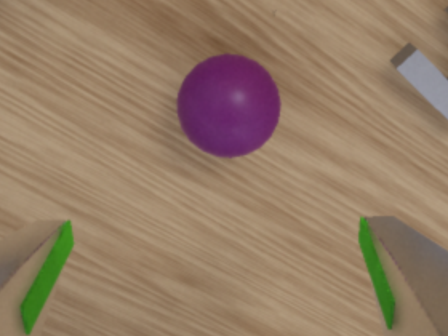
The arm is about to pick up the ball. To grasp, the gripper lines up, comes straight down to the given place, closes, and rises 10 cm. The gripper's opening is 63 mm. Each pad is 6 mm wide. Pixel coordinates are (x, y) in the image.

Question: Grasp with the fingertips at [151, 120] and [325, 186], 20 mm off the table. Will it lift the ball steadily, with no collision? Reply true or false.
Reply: false
